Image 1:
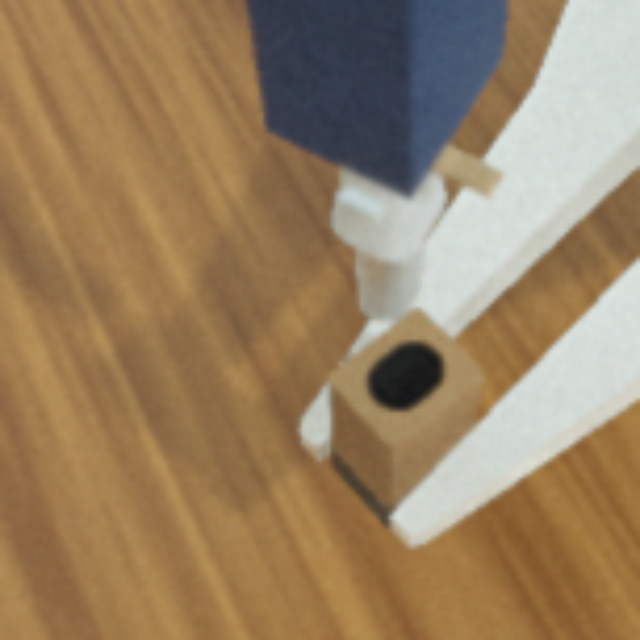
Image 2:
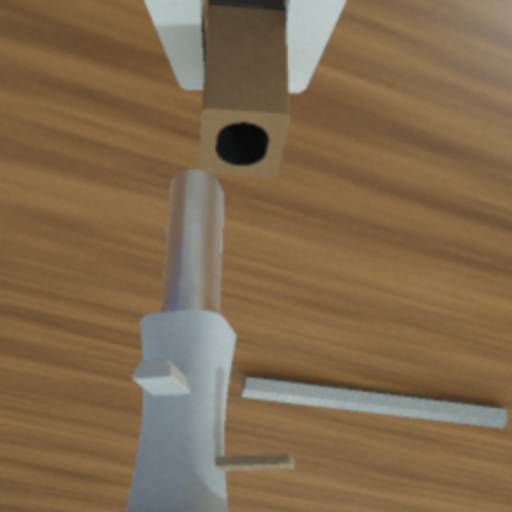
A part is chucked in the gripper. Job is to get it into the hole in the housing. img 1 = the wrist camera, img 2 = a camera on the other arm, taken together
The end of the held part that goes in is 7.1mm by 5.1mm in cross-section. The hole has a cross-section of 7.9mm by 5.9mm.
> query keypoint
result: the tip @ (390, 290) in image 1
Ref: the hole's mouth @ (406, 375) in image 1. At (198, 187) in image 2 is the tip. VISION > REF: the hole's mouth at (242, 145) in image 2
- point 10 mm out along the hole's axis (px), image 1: (409, 330)
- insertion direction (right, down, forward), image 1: [-0.03, 0.53, 0.85]
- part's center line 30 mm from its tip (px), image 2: (180, 485)

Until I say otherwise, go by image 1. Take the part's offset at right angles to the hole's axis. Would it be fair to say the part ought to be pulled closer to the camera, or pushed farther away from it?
pulled
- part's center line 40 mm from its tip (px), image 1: (385, 48)
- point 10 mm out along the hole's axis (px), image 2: (240, 216)

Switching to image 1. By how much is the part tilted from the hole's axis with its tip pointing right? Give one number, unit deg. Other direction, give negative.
2

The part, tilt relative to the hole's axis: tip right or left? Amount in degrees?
right, 2°
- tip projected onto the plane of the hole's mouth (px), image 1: (389, 327)

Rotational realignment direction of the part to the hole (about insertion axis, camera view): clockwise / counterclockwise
clockwise

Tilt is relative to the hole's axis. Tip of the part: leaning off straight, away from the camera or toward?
Away

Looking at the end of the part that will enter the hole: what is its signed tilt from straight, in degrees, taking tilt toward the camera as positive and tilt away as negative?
-2°
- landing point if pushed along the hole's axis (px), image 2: (201, 130)
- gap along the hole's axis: 8.0 mm

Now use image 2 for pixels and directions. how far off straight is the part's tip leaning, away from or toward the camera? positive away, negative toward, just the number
-2°

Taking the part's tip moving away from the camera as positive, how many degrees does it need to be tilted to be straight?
2°
